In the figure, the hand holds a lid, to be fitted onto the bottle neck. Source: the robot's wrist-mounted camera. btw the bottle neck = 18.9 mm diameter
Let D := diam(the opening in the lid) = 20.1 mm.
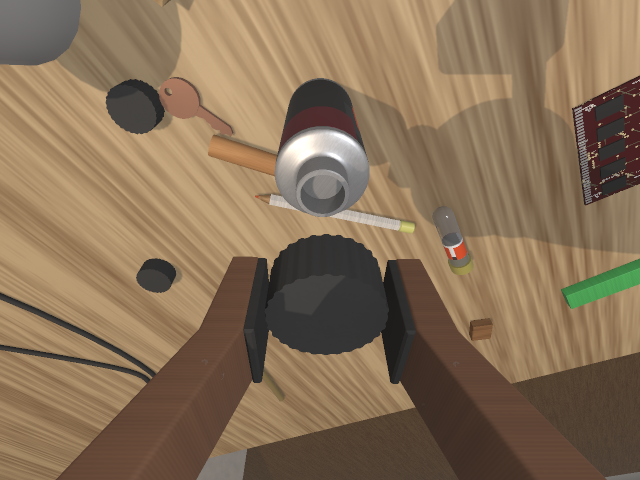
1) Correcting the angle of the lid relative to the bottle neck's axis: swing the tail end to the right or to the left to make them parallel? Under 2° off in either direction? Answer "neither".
neither

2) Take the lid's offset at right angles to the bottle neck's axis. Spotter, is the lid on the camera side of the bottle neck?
Yes
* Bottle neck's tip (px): (322, 195)
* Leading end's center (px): (325, 277)
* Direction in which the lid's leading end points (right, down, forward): [-0.01, -0.61, 0.79]
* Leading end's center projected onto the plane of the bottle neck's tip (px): (322, 184)
